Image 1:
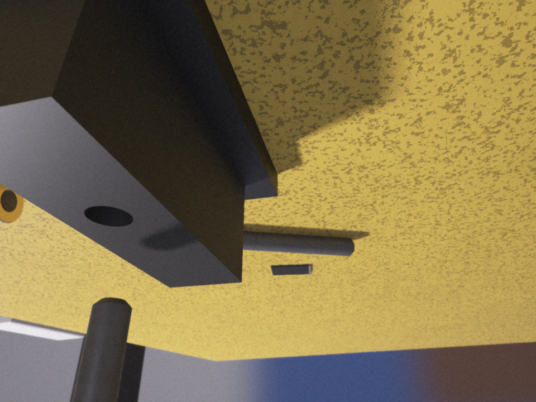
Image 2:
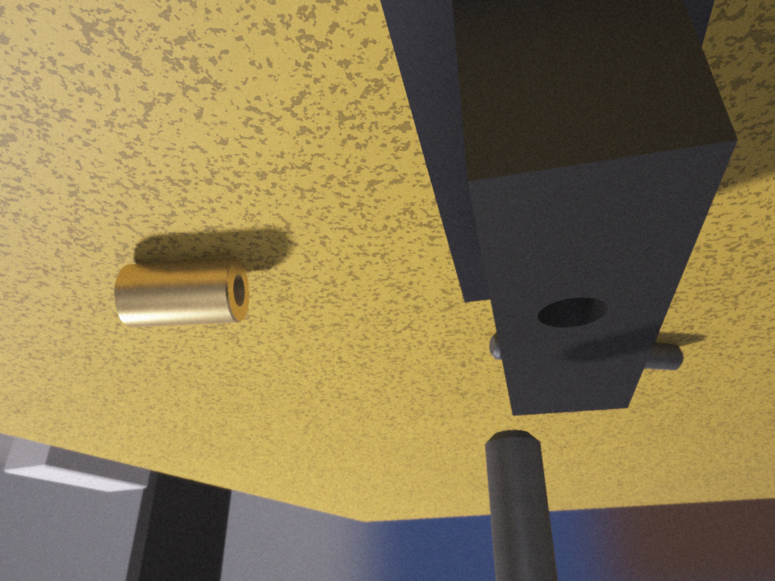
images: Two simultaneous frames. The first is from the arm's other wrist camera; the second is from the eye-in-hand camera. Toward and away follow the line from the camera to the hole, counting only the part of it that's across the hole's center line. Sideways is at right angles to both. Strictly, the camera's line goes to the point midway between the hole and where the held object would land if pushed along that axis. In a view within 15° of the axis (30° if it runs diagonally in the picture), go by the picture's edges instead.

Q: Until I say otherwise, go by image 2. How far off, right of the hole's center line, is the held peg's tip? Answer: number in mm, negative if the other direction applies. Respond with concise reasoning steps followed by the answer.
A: Tip at (511, 434), hole at (572, 313)
Gap along the axis ≈ 11.5 mm
Pushed straight in, it lands at (504, 372)
Its miss has a component of 73.7 px left
Scale that way ≈ 6.16 px/mm
Offset = 73.7 / 6.16 = 12.0 mm
Answer: -12.0
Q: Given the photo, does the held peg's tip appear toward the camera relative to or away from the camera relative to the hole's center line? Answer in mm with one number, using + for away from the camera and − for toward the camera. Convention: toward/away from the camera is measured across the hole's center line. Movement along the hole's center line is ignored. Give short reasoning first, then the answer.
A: Image 2: tip at (511, 434), hole at (572, 313)
Image 1: tip at (113, 300), hole at (109, 216)
Let g be the gap along the axis, d the offset away from image 2's camera, and s the offset to the right in image 2
s ≈ -12.0 mm
In image 2 it looks 19.6 mm out along the axis: 0.91 g + 0.42 d + 0.03 s = 19.6
In image 1 it looks 5.3 mm across the axis (right is positive): 0.64 d + 0.77 s = 5.3
Solving: g = 11.4 mm, d = 22.7 mm
Answer: +22.7
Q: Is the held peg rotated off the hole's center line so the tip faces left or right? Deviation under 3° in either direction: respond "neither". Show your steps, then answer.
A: Tip at (511, 434)
20 mm back along its center line: (524, 559)
If it were straight, that would be at (524, 559)
The difference has a component of 0.0 px right
At about 6.37 px/mm, that's 0.0 / 6.37 = 0.0 mm
Its rear end leans asin(0.0 / 20) = 0° that way
Answer: neither
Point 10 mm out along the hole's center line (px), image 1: (99, 261)
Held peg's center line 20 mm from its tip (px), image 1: (97, 386)
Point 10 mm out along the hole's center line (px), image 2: (583, 377)
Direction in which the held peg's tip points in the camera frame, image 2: [0.00, -0.88, 0.48]
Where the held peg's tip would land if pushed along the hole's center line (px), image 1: (121, 257)
